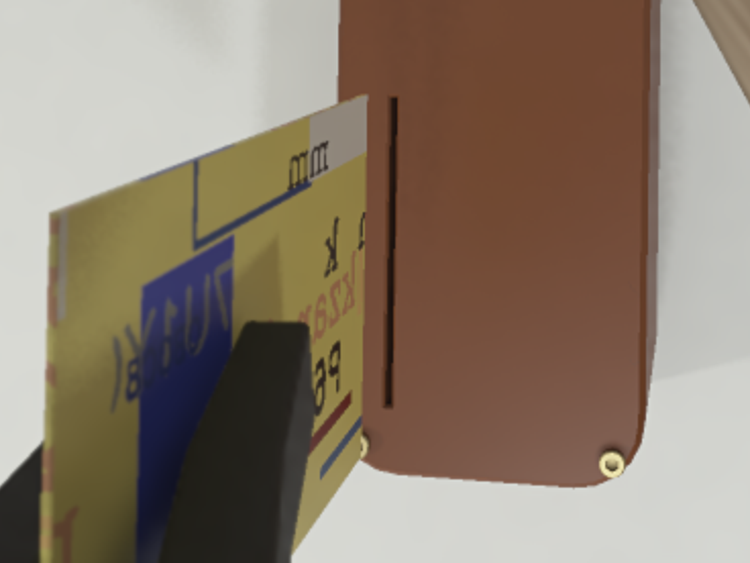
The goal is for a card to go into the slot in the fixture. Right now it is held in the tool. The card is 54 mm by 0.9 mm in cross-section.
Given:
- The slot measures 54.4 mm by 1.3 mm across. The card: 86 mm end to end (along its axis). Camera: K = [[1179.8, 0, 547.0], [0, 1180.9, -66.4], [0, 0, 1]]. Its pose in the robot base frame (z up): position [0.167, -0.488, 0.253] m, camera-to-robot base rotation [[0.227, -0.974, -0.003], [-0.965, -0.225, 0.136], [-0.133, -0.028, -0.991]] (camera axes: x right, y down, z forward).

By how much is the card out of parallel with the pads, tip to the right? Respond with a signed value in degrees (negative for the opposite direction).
6
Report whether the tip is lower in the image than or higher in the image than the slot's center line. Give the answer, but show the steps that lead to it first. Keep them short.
Tip at [361, 274], slot at [390, 251]
Gap along the axis ≈ 31.9 mm
Pushed straight in, it lands at [413, 228]
Its miss has a component of 23.8 px toward the top of the picture
Scale that way ≈ 5.68 px/mm
Offset = 23.8 / 5.68 = 4.2 mm
Final answer: higher
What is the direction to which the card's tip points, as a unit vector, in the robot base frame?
[0.00, 0.00, -1.00]
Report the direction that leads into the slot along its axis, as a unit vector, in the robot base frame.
[0.00, 0.00, -1.00]
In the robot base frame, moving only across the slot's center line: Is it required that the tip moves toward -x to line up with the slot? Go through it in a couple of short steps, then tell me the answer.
Move to the right ≈ -4.2 mm, along [0.23, -0.97, 0.00]
Move toward the bottom of the picture ≈ 4.2 mm, along [-0.97, -0.23, 0.00]
x: -4.2 × 0.23 + 4.2 × -0.97 = -5.0 mm
Final answer: yes
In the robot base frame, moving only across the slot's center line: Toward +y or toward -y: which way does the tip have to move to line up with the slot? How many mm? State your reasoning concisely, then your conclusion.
Move to the right ≈ -4.2 mm, along [0.23, -0.97, 0.00]
Move toward the bottom of the picture ≈ 4.2 mm, along [-0.97, -0.23, 0.00]
y: -4.2 × -0.97 + 4.2 × -0.23 = 3.1 mm
Final answer: 3.1 mm +y
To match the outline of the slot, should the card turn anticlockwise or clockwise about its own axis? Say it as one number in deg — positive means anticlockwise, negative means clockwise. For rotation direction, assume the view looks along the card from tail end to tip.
0
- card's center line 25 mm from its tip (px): [306, 325]
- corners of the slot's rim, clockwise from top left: [389, 103], [396, 103], [391, 400], [384, 399]
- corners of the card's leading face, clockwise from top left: [361, 103], [367, 103], [361, 447], [355, 447]
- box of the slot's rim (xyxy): [384, 103, 396, 400]
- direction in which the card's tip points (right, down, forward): [0.13, 0.03, 0.99]
